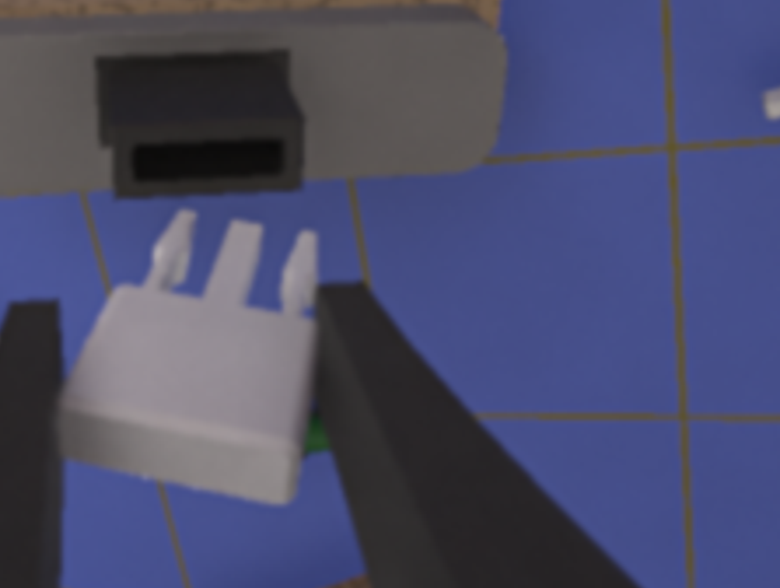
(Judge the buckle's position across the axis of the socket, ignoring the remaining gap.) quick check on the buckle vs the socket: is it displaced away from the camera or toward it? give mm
away from the camera, 8.6 mm

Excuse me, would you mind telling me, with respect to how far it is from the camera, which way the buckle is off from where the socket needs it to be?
Too far from the camera

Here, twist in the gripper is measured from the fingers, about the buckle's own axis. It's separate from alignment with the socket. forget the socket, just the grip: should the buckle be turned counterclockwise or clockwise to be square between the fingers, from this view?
counterclockwise

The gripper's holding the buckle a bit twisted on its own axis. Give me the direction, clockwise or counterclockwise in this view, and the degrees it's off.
Clockwise, 5.2°

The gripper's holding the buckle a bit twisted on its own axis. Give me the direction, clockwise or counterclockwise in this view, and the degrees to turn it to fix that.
Counterclockwise, 5.2°

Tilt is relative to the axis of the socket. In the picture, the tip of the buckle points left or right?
right

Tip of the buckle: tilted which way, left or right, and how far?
16.6° to the right

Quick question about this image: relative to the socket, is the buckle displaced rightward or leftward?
It's displaced rightward.

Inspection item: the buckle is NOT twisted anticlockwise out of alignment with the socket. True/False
True

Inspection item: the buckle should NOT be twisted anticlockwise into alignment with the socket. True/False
False

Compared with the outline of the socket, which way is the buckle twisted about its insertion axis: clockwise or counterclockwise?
It's twisted clockwise.

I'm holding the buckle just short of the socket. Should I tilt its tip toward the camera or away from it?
Toward the camera.

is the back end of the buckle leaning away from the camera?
no

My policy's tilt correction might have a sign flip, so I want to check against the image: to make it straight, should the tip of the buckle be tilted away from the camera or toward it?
The tip should be tilted toward the camera.
